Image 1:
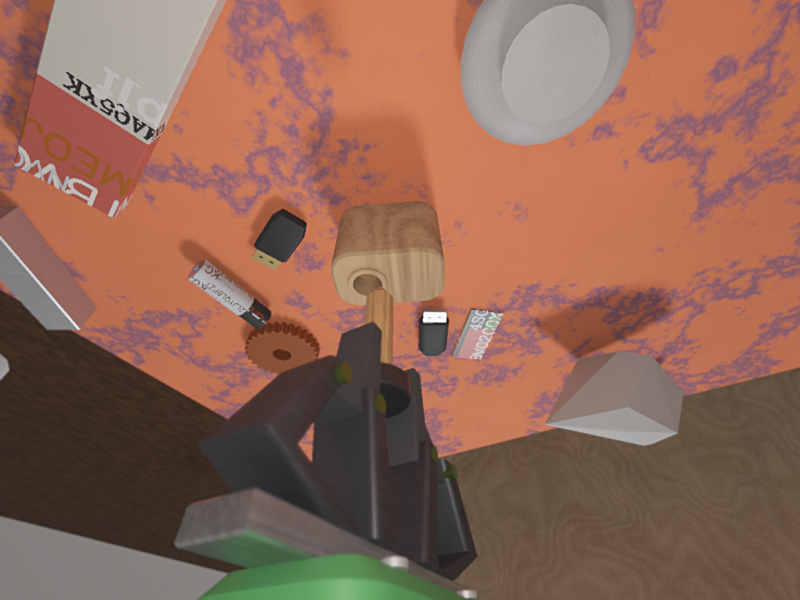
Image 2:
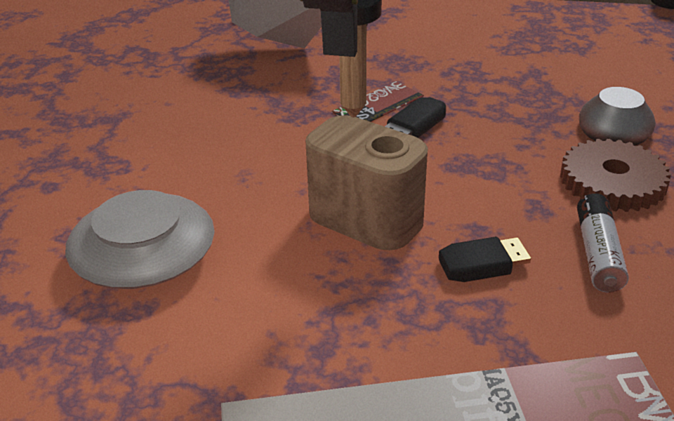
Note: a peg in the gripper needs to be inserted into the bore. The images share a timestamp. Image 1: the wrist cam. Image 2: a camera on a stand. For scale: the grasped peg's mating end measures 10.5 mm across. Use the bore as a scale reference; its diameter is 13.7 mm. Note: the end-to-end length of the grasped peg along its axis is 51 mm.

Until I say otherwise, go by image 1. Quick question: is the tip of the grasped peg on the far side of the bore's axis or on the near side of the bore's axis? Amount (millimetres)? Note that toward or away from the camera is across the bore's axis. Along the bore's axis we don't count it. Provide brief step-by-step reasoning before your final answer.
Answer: Image 1: leading end at (380, 288), bore at (367, 285)
Image 2: leading end at (353, 115), bore at (387, 144)
Let g be the gap along the axis, d the offset away from image 1's camera, and s the offset to the right in image 1
s ≈ 5.6 mm
In image 1 it looks 1.1 mm out along the axis: 0.67 g + 0.74 d - 0.02 s = 1.1
In image 2 it looks -14.0 mm across the axis (right is positive): 0.66 d - 0.75 s = -14.0
Solving: g = 18.2 mm, d = -14.8 mm
=> 14.8 mm to the near side

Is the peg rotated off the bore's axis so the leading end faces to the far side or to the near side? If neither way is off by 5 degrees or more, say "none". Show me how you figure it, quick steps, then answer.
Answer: If it were straight, the peg would be seen about 42° from end-on
It's seen about 42° from end-on
Its tail end leans 42 - 42 = 0°
=> none
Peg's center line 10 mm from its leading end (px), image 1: (379, 306)
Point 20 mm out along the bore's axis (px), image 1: (365, 316)
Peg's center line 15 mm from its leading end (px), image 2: (353, 82)
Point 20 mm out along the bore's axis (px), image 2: (388, 103)
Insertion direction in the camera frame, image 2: [0.02, 0.80, 0.60]
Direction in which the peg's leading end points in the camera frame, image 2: [0.02, 0.80, 0.60]
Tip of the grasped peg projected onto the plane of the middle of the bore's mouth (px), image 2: (353, 153)
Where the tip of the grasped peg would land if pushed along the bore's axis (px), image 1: (381, 260)
